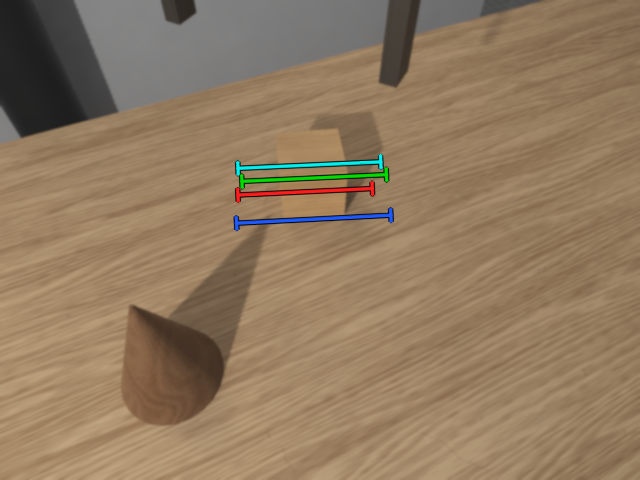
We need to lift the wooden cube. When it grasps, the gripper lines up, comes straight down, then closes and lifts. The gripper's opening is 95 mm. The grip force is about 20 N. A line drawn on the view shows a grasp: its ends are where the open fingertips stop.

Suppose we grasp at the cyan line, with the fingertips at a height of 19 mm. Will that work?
Yes.
